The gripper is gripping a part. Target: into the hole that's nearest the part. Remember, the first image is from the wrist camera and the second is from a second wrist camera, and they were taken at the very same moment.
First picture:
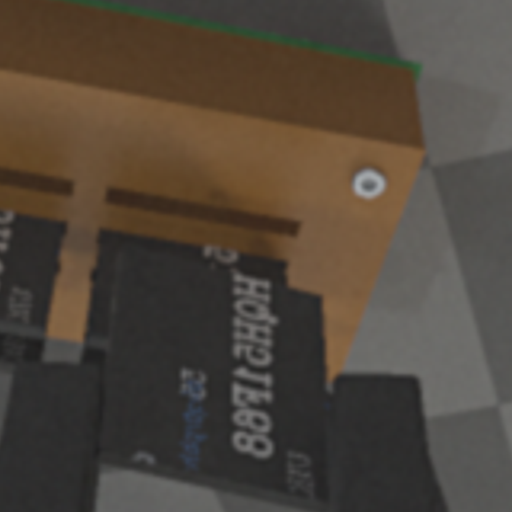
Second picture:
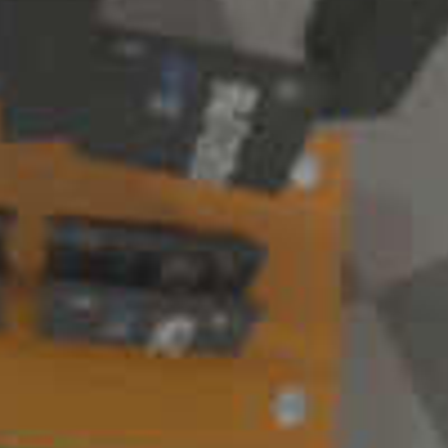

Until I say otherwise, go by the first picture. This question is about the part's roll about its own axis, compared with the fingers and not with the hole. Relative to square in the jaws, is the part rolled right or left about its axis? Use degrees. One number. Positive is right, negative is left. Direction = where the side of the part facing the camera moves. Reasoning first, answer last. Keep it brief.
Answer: Across its leading end, its midline runs from (120, 248) to (319, 300)
Square in the fingers, that would run from (116, 271) to (326, 278)
So it's rolled about 16° right
So: 16
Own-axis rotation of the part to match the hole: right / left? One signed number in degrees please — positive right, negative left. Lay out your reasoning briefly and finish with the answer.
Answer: Across its leading end, its midline runs from (120, 248) to (319, 300)
Matched to the hole, that would run from (117, 256) to (323, 292)
So it's rolled about 6° right
So: -6
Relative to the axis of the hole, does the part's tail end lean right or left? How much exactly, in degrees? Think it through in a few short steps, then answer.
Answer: Leading end at (221, 274)
30 mm back along its center line: (216, 468)
If it were straight, that would be at (214, 474)
The difference has a component of 1.3 px right
At about 10.21 px/mm, that's 1.3 / 10.21 = 0.1 mm
Its tail end leans asin(0.1 / 30) = 0° that way
So: 0 deg
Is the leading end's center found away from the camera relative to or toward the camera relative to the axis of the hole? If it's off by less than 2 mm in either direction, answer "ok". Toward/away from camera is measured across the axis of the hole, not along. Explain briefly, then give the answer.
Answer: The first picture: leading end at (221, 274), hole at (203, 212)
The second picture: leading end at (177, 169), hole at (147, 232)
Let g be the gap along the axis, d the offset away from the first picture's camera, and s the offset to the right in the first picture
s ≈ 2.5 mm
In the first picture it looks 7.0 mm out along the axis: 0.62 g + 0.79 d - 0.01 s = 7.0
In the second picture it looks 7.7 mm out along the axis: 0.29 g - 0.9 d + 0.33 s = 7.7
Solving: g = 14.9 mm, d = -2.8 mm
So: toward
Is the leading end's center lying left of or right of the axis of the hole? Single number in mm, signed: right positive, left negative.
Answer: 2.5
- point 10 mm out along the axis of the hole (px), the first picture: (200, 264)
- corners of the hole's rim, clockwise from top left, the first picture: (107, 186), (302, 221), (297, 237), (103, 203)
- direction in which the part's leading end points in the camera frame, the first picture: [0.02, -0.66, 0.75]
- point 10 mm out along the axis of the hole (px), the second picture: (154, 207)
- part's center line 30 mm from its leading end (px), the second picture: (207, 61)
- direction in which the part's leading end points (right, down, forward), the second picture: [-0.02, 0.38, 0.92]
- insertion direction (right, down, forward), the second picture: [-0.02, 0.36, 0.93]
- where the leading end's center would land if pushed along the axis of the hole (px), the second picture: (165, 208)
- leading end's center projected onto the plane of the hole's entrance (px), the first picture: (224, 194)
